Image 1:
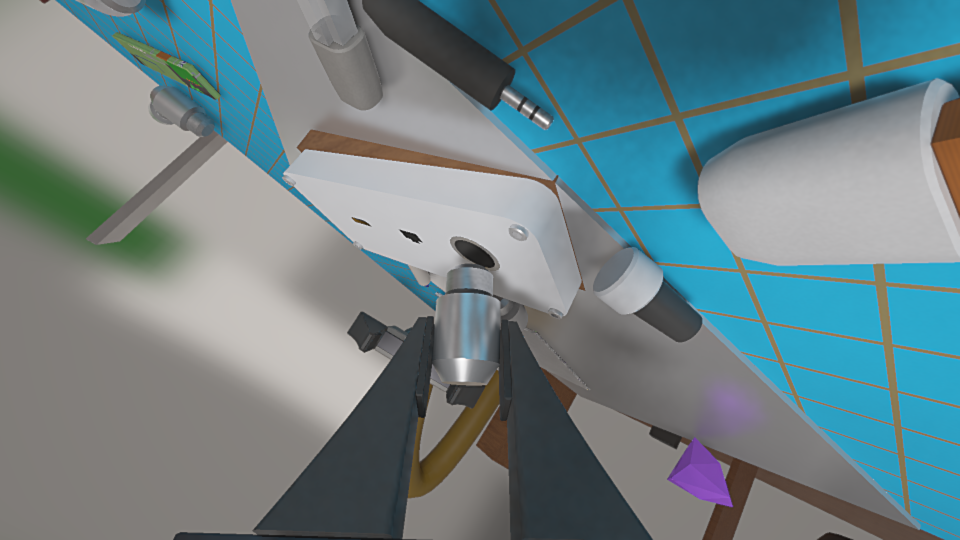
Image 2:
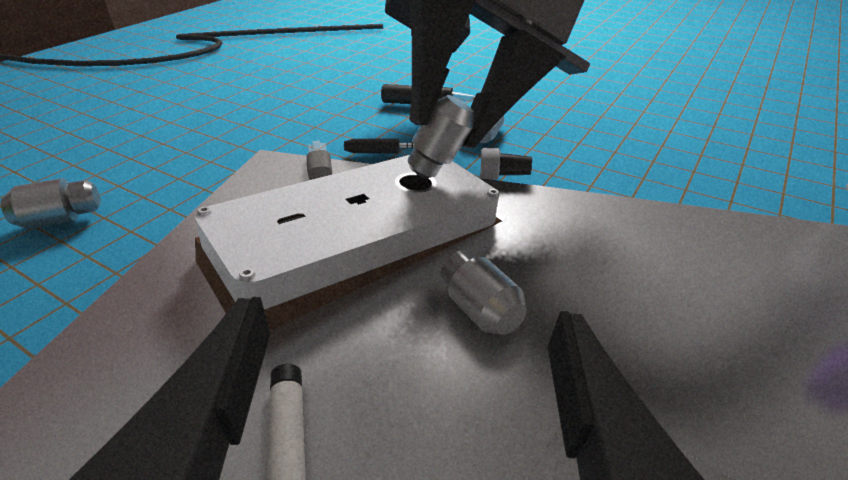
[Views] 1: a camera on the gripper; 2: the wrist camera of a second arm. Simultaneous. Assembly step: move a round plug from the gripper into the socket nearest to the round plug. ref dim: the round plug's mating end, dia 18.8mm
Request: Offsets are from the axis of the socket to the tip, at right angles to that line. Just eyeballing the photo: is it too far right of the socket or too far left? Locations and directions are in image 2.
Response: It's too far right.
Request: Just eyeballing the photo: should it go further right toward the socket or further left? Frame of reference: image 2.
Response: It should go further left.
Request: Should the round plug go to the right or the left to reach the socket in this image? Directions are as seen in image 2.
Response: The left
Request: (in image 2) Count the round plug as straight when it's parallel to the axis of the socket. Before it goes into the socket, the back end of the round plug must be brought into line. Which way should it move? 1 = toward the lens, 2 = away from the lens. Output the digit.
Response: 1
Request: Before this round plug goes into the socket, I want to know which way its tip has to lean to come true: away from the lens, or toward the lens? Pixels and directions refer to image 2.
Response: Away from the lens
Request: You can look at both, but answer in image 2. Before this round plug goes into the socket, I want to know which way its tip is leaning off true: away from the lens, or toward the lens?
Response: Toward the lens
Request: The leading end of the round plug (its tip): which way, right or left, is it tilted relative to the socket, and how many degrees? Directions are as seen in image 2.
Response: Left, 26°
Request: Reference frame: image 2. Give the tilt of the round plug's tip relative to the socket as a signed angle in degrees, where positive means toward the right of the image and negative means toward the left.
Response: -26°
